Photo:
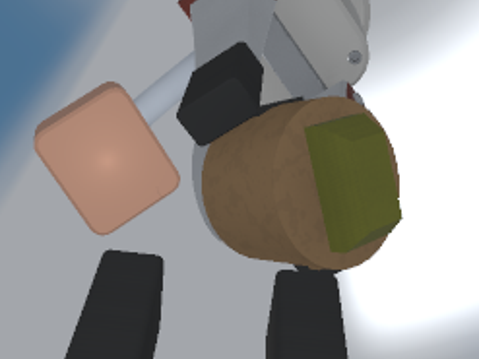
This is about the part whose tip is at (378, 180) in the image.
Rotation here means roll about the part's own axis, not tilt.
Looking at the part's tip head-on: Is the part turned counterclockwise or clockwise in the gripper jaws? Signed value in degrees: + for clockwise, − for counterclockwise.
29
